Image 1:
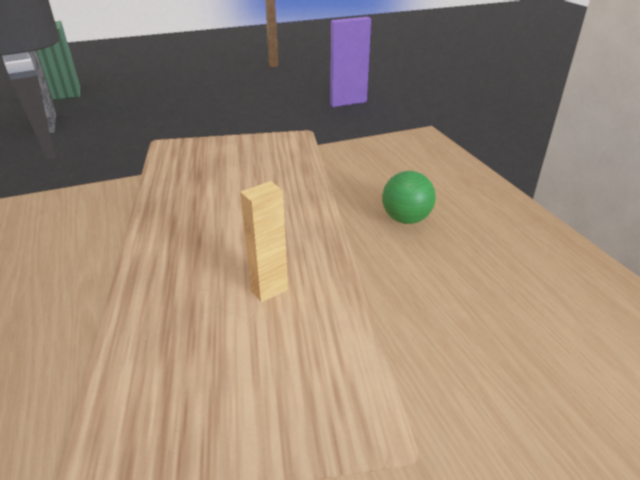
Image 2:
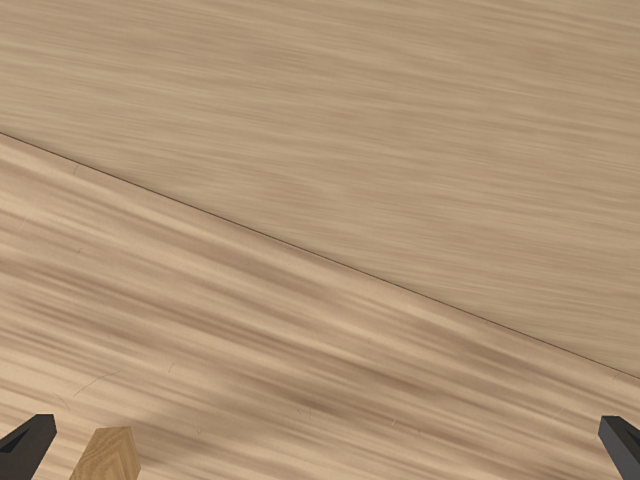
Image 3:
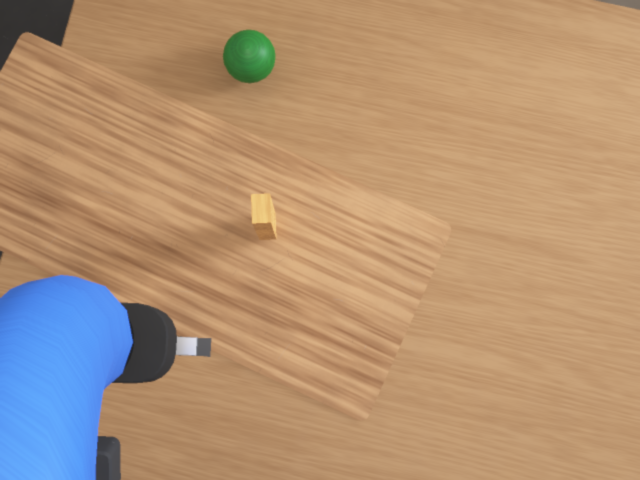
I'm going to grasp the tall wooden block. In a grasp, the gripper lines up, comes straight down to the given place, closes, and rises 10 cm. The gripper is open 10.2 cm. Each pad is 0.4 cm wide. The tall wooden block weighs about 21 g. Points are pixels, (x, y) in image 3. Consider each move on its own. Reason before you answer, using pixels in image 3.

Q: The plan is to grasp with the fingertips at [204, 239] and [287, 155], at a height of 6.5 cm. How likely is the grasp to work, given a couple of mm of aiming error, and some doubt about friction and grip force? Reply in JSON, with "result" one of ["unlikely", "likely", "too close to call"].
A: Way in: clear.
Between the pads: nothing. They close 0.4 cm to the side of it.
Answer: {"result": "unlikely"}

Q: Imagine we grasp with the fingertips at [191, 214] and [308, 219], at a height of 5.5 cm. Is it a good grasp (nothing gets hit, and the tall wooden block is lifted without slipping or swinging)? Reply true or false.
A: Way in: clear.
The fingers overlap it by 3.6 cm from their tips.
Width at the pads: 2.1 cm
Once gripped, the pads press on it head-on.
Weight: about 21 g
Center of mass: [264, 218], 0.1 cm horizontally from the middle of where it's gripped
The pads can hold that.
Answer: true

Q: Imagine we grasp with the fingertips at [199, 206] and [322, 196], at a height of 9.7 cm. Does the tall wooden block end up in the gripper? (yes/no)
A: Way in: clear.
Between the pads: nothing. They close 0.6 cm short of it.
Answer: no

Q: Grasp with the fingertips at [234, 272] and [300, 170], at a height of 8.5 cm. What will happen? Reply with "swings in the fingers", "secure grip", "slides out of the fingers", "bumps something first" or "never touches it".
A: Way in: clear.
The fingers overlap it by 0.6 cm from their tips.
They meet a corner or a slope.
That's too steep for friction to hold.
Answer: slides out of the fingers

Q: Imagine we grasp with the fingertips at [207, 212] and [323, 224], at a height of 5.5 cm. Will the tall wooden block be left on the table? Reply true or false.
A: Way in: clear.
The fingers overlap it by 3.6 cm from their tips.
Width at the pads: 1.7 cm
Once gripped, the pads press on it head-on.
Weight: about 21 g
Center of mass: [264, 218], 0.2 cm horizontally from the middle of where it's gripped
The pads can hold that.
Answer: false
